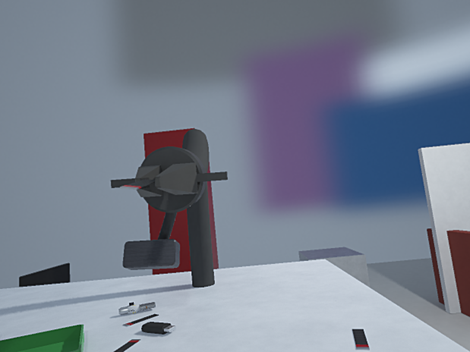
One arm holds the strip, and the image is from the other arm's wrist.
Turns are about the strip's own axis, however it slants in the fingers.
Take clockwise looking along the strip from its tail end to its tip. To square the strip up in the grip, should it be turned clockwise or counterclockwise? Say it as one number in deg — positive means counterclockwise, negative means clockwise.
-9
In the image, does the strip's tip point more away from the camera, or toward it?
toward
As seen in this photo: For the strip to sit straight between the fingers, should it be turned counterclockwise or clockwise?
counterclockwise
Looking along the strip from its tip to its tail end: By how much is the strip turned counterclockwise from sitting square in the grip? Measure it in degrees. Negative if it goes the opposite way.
-9
